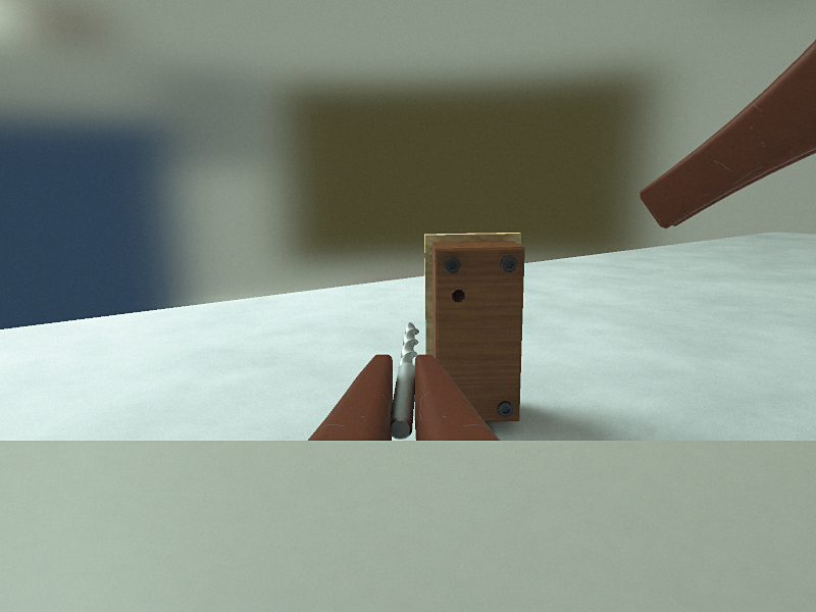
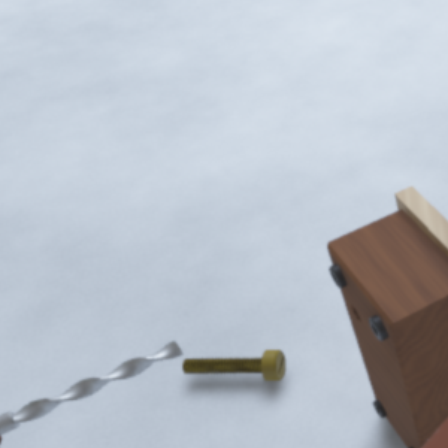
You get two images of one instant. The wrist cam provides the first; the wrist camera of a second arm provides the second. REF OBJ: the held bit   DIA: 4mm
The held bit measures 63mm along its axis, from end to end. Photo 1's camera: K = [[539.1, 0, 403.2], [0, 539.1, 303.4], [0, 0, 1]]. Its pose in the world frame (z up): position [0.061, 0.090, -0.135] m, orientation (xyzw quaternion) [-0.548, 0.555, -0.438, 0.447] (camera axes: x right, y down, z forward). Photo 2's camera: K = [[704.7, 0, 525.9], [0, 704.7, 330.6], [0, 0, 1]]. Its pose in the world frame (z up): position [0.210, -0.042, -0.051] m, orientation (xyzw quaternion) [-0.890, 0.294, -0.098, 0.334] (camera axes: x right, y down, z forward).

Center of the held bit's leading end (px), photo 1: (412, 328)
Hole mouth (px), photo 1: (458, 296)
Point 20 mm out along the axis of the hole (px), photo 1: (465, 309)
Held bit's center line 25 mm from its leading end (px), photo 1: (408, 356)
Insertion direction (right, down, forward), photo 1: [0.00, -0.22, 0.98]
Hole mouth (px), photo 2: (355, 313)
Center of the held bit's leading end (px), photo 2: (179, 347)
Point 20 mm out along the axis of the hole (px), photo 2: (275, 353)
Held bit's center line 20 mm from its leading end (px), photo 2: (87, 387)
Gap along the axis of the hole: 3.68 cm
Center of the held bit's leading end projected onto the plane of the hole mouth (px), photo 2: (326, 277)
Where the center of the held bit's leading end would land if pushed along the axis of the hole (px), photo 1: (410, 300)
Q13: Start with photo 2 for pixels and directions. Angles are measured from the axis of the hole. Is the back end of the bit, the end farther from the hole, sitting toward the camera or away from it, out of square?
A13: Away from it
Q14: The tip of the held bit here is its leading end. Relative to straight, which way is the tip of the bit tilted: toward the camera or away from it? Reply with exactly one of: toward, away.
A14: toward
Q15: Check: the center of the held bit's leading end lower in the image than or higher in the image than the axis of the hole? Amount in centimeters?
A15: 1.07 cm higher
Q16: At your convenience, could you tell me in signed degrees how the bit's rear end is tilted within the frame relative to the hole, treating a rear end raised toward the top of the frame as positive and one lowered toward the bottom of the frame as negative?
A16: +1.9°
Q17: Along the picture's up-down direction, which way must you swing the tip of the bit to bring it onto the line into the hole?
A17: Upward
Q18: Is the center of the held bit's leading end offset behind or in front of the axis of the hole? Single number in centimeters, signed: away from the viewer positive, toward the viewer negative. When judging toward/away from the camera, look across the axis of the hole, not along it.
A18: 1.25
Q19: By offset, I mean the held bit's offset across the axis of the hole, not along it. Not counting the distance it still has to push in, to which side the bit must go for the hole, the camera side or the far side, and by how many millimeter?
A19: To the camera side, 12.5 mm.
